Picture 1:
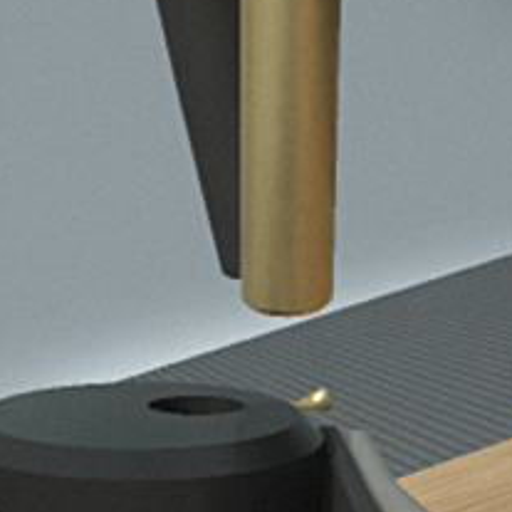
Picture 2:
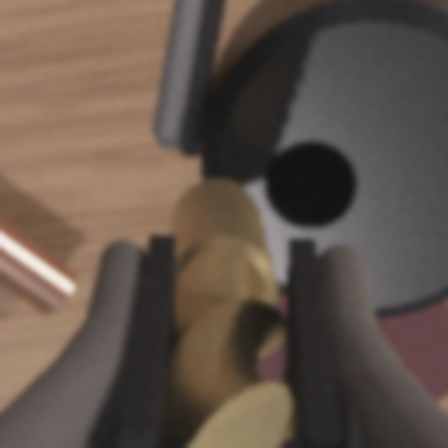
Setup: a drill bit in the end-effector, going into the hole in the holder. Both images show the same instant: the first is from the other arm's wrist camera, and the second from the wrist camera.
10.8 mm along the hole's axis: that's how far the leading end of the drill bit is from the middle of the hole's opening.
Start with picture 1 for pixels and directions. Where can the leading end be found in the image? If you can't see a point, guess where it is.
(286, 305)
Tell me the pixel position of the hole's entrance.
(196, 405)
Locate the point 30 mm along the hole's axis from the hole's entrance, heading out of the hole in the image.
(197, 132)
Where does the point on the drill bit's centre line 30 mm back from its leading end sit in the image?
(290, 29)
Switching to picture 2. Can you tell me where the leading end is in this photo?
(216, 222)
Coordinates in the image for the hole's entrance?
(310, 185)
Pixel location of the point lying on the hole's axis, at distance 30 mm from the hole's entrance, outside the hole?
(311, 278)
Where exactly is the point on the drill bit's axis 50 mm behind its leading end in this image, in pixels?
(224, 320)
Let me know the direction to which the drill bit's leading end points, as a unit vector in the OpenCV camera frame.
[-0.01, -0.20, 0.98]
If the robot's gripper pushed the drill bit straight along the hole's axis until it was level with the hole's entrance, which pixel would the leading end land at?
(220, 192)
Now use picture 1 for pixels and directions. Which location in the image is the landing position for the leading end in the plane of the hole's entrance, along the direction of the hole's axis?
(285, 399)
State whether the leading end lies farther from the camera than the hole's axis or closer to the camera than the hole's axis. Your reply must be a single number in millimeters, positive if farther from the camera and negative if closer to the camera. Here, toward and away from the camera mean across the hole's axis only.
3.7
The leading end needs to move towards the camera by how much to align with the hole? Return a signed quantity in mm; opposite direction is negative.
3.7
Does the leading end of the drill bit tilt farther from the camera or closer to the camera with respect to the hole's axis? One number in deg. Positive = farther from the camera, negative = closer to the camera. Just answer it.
10.6
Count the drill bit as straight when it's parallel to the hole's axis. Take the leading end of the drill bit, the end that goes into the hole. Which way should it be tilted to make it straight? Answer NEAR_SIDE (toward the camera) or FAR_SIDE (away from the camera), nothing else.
NEAR_SIDE
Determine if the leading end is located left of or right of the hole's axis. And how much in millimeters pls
right, 10.1 mm
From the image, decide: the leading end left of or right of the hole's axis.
right
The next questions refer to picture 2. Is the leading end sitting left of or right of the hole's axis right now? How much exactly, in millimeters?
left, 10.6 mm
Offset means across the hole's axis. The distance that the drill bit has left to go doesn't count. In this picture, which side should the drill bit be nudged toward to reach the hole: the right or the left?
It should be nudged toward the right.
